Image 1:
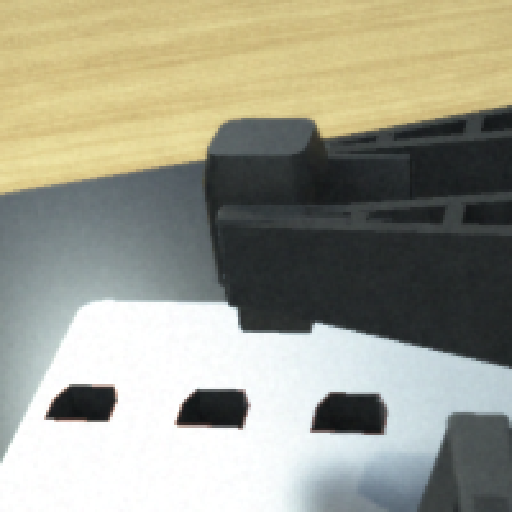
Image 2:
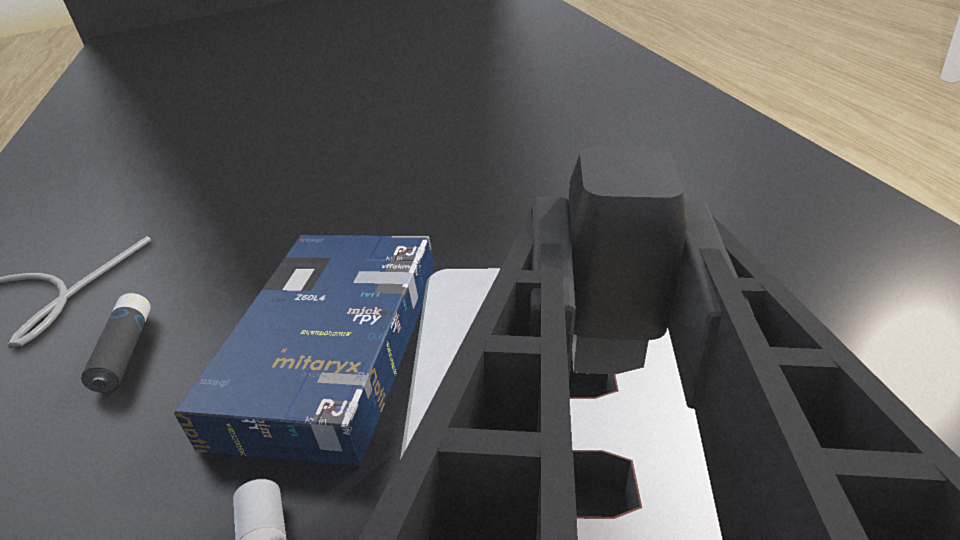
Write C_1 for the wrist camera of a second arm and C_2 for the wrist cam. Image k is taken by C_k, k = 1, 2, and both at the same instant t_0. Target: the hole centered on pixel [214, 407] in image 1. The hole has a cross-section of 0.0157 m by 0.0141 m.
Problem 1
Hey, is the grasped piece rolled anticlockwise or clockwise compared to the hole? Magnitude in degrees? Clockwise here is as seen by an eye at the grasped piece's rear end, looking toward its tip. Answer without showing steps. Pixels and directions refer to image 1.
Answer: clockwise, 3°
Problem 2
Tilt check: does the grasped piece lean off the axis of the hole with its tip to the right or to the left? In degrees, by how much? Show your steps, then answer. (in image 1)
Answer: Tip at [282, 315]
30 mm back along its center line: [267, 183]
If it were straight, that would be at [271, 184]
The difference has a component of 3.9 px to the left
At about 5.14 px/mm, that's 3.9 / 5.14 = 0.8 mm
Its rear end leans asin(0.8 / 30) = 2° that way, so its tip points to the right
=> right, 2°
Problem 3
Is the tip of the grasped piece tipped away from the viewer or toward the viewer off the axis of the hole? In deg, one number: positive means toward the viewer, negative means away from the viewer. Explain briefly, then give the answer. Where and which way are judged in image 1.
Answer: Tip at [282, 315]
30 mm back along its center line: [267, 183]
If it were straight, that would be at [271, 184]
The difference has a component of 0.8 px away from the viewer
At about 2.41 px/mm, that's 0.8 / 2.41 = 0.3 mm
Its rear end leans asin(0.3 / 30) = 1° that way, so its tip points toward the viewer
=> 1
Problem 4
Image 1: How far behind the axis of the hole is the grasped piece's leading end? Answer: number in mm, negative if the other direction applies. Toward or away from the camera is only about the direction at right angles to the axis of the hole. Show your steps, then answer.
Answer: Image 1: tip at [282, 315], hole at [214, 407]
Image 2: tip at [606, 348], hole at [584, 373]
Let g be the gap along the axis, d the offset away from image 1's camera, and s the offset to the right in image 1
s ≈ 17.1 mm
In image 1 it looks 17.3 mm out along the axis: 0.8 g + 0.6 d - 0.02 s = 17.3
In image 2 it looks 3.7 mm across the axis (right is positive): 0.91 d + 0.41 s = 3.7
Solving: g = 24.8 mm, d = -3.6 mm
=> -3.6
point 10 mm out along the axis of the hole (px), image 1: [209, 372]
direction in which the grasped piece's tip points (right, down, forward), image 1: [0.11, 0.72, 0.68]
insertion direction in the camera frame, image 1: [0.09, 0.72, 0.69]
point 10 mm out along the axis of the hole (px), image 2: [587, 343]
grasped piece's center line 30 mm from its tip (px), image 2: [622, 219]
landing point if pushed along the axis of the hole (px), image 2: [595, 429]
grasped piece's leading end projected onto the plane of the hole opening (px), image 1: [289, 409]
